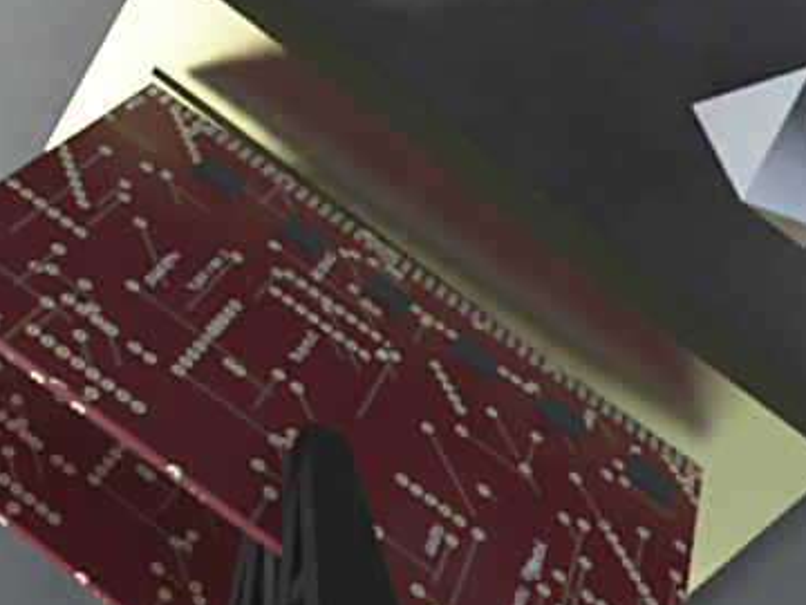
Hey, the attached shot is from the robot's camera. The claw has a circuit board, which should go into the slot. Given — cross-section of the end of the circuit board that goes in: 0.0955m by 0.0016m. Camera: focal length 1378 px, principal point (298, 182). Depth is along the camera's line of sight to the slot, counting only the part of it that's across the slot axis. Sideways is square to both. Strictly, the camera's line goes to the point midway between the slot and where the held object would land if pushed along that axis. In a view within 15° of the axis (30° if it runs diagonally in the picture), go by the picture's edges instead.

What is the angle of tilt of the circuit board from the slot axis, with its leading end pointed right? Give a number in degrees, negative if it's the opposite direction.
0
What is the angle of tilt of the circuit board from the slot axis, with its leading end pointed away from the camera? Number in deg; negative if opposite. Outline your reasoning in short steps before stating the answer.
If it were straight, the circuit board would be seen about 31° from end-on
It's seen about 28° from end-on
Its back end leans 31 - 28 = 3° closer to the camera, so its leading end points farther from the camera
So: 3
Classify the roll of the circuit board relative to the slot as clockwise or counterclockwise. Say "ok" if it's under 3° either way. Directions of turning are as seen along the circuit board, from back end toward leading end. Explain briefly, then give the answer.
Across its leading end, its midline runs from (164, 94) to (685, 460)
Matched to the slot, that would run from (170, 84) to (677, 468)
So it's rolled about 2° counterclockwise
So: ok
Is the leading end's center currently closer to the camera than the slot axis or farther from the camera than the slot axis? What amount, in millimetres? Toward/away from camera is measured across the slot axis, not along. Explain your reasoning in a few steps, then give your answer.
Leading end at (420, 273), slot at (411, 264)
Gap along the axis ≈ 3.7 mm
Pushed straight in, it lands at (427, 262)
Its miss has a component of 9.9 px closer to the camera
Scale that way ≈ 5.89 px/mm
Offset = 9.9 / 5.89 = 1.7 mm
So: 1.7 mm closer
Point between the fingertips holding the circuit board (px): (298, 466)
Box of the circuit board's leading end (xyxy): [162, 89, 689, 464]
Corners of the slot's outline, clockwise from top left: (166, 72), (671, 452), (662, 461), (160, 82)
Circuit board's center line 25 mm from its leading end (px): (371, 352)
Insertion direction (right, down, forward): [0.35, -0.38, 0.85]
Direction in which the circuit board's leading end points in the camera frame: [0.33, -0.34, 0.88]
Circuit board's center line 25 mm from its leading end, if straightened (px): (366, 359)
